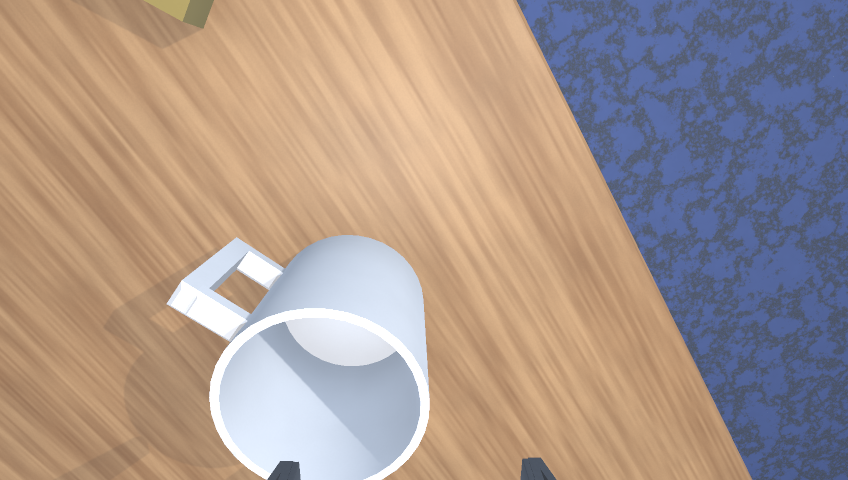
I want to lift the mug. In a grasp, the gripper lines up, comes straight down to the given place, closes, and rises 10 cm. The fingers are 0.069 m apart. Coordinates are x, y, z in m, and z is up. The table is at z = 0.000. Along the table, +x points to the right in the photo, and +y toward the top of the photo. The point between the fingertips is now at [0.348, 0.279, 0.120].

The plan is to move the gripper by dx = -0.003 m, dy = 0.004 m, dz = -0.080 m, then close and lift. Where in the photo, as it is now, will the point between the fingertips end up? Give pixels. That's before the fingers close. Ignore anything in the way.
[404, 335]

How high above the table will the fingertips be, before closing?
0.040 m

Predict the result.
It's held firmly, and lifts cleanly.

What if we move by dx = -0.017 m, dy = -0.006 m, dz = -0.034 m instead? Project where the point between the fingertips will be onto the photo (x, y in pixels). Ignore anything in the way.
[366, 416]

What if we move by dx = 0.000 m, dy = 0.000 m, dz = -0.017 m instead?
[411, 433]

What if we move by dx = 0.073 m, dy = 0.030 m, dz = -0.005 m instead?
[646, 376]

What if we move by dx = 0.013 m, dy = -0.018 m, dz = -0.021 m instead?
[448, 463]

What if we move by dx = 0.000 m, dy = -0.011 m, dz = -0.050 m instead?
[411, 400]

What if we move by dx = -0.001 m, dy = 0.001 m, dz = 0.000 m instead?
[409, 469]

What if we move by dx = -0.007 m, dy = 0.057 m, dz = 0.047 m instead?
[368, 427]
